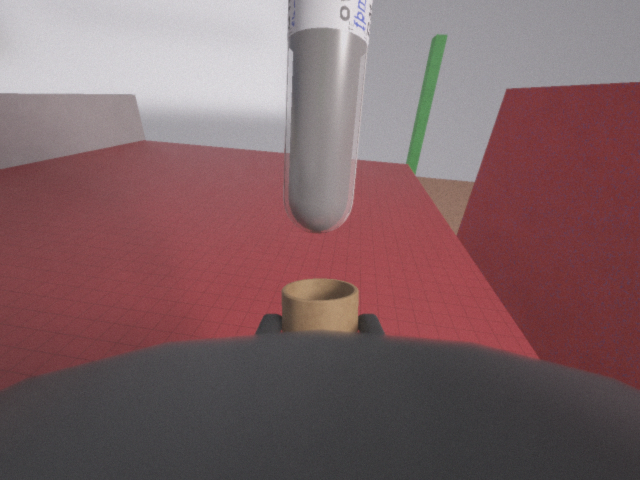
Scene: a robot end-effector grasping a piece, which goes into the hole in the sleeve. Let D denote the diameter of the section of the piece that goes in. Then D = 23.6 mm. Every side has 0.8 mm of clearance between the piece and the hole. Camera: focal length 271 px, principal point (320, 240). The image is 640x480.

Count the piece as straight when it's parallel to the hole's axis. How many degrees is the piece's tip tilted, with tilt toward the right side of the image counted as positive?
-4°
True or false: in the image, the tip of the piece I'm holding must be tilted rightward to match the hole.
True
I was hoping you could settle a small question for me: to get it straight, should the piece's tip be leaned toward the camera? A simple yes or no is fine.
Yes
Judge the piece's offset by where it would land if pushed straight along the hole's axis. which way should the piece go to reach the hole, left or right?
right
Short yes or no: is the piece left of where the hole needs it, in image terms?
Yes
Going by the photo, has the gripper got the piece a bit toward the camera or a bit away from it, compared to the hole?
A bit toward the camera, 2.1 mm.
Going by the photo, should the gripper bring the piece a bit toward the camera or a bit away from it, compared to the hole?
A bit away from the camera, 2.1 mm.
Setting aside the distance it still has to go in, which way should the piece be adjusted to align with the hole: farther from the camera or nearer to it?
Farther
